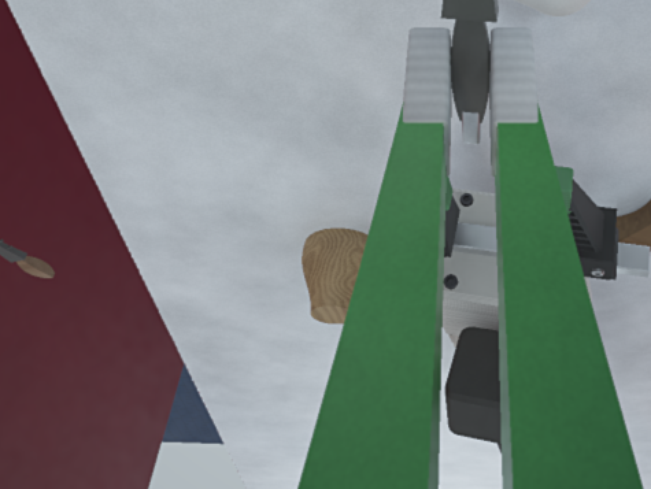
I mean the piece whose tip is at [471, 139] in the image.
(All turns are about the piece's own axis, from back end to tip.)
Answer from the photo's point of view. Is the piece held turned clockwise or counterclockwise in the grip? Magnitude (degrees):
Clockwise, 7.8°
